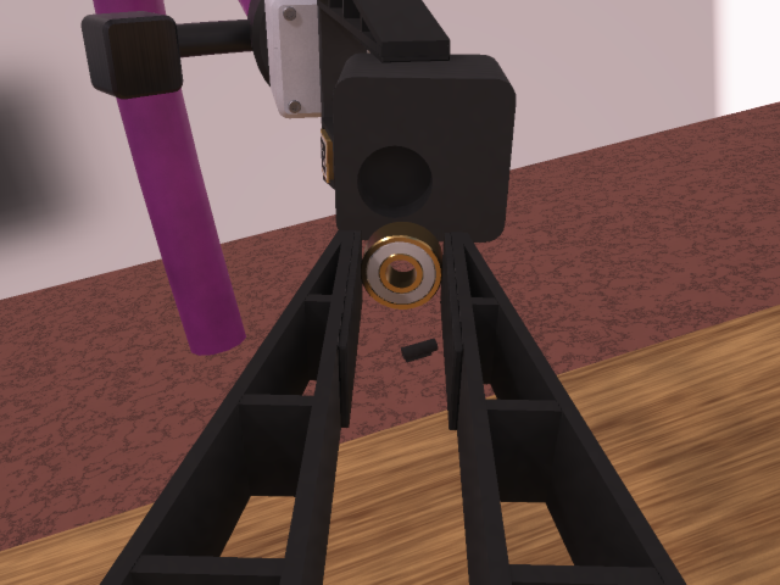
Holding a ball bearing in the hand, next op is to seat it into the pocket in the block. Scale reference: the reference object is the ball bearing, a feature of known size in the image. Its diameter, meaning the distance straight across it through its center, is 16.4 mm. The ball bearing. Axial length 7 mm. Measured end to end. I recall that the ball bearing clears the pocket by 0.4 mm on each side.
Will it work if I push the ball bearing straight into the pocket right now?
No. Tilt the ball bearing's tail end 3° right, pivoting on its leading end. Move the ball bearing 2.3 mm left and 8.9 mm towards the camera. Then push it straight in.
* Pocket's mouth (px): (394, 182)
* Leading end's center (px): (403, 258)
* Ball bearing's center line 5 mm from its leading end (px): (401, 268)
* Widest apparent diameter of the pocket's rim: 75 px
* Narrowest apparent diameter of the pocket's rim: 71 px
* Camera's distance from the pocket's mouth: 16.4 cm
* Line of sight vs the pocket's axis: 19°
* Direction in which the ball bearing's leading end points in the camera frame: [0.08, -0.47, 0.88]
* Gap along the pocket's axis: 21.3 mm
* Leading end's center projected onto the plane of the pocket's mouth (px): (403, 219)
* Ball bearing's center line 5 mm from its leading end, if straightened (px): (403, 268)
